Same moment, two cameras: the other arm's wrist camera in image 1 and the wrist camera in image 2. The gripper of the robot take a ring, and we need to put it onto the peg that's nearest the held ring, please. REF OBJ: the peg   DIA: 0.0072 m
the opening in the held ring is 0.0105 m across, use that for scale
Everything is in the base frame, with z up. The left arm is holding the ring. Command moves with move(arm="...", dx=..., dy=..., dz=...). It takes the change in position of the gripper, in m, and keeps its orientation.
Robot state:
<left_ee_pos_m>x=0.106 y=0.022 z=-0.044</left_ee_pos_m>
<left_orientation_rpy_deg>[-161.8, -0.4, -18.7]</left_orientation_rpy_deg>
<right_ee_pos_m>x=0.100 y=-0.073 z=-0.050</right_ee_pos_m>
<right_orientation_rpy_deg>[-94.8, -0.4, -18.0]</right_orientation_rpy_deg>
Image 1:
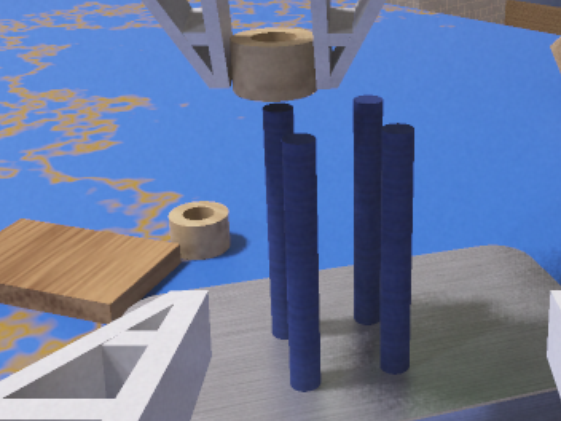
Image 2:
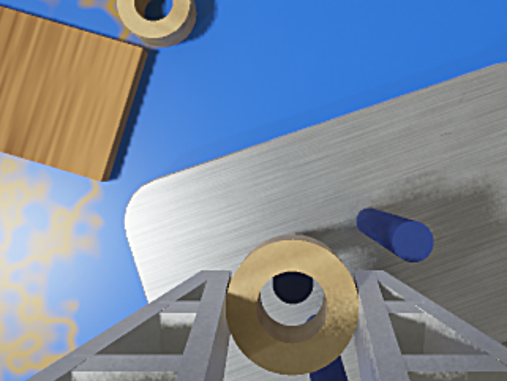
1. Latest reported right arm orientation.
[-94.8, -0.4, -18.0]

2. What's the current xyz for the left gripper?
x=0.106 y=0.022 z=-0.044

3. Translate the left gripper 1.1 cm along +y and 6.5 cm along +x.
move(arm="left", dx=0.065, dy=0.011, dz=0.000)

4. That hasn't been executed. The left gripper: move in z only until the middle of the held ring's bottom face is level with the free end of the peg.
move(arm="left", dx=0.000, dy=0.000, dz=-0.005)
